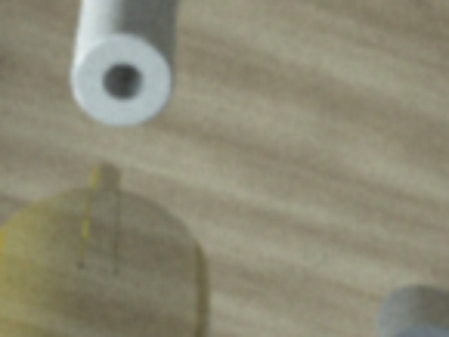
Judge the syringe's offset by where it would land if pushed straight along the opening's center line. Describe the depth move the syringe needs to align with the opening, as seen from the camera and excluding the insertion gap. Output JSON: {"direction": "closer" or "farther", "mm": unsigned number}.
{"direction": "closer", "mm": 3.8}

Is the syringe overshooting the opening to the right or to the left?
left
